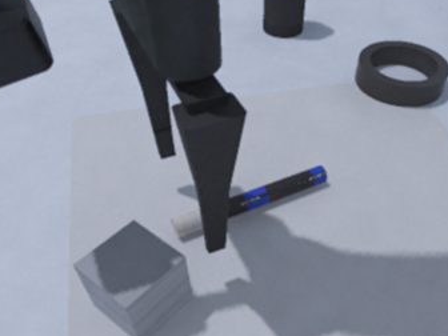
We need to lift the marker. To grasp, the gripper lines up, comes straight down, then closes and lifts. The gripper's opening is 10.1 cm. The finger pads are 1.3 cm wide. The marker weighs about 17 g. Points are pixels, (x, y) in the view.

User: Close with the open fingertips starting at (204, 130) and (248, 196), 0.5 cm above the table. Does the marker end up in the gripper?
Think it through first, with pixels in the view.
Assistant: Way in: a finger hits the marker at (256, 190).
Answer: No.
